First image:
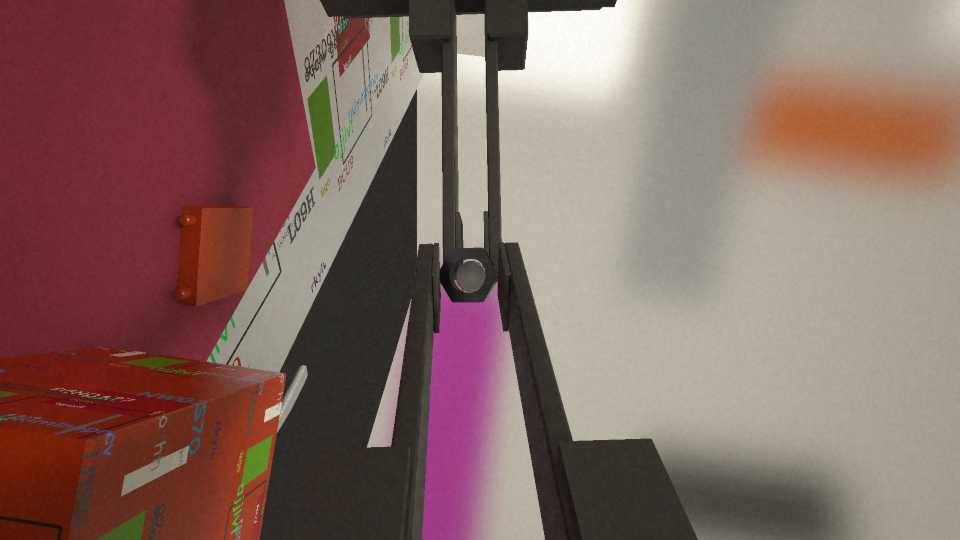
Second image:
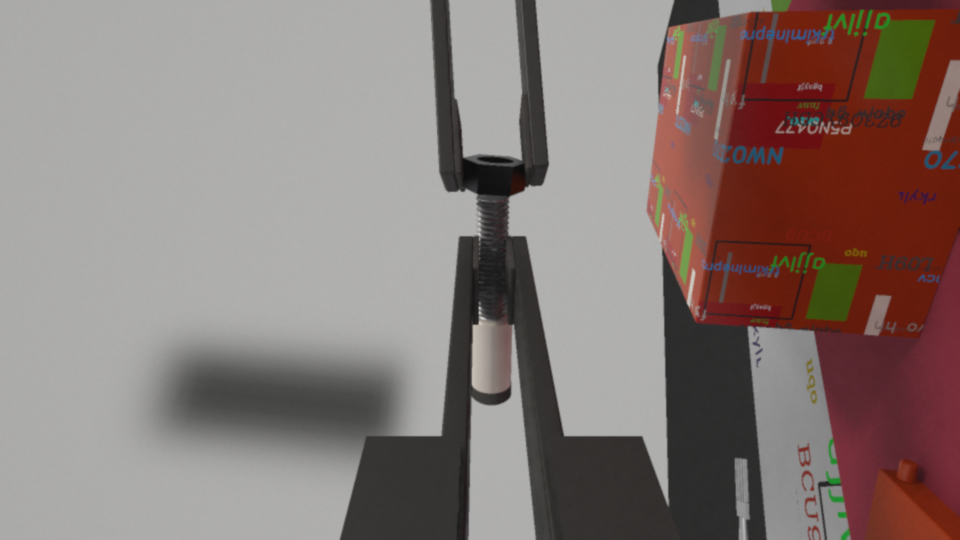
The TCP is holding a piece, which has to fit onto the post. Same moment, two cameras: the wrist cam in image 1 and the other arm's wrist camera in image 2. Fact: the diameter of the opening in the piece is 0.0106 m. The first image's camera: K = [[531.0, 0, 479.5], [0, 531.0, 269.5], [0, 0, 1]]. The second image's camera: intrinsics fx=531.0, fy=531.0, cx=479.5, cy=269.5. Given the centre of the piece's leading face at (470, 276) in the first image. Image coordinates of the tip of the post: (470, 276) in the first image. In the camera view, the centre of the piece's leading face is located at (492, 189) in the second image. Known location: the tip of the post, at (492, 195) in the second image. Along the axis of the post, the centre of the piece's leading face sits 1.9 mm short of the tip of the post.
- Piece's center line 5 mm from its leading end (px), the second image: (494, 172)
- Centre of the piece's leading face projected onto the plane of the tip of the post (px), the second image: (492, 195)
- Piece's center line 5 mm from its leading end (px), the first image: (468, 275)
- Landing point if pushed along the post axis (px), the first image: (471, 276)
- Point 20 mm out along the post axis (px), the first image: (467, 273)
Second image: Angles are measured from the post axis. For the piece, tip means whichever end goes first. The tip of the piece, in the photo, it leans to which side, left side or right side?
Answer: left
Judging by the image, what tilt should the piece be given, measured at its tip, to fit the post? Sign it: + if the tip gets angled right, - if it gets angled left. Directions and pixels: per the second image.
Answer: 4°
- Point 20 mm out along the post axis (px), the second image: (493, 125)
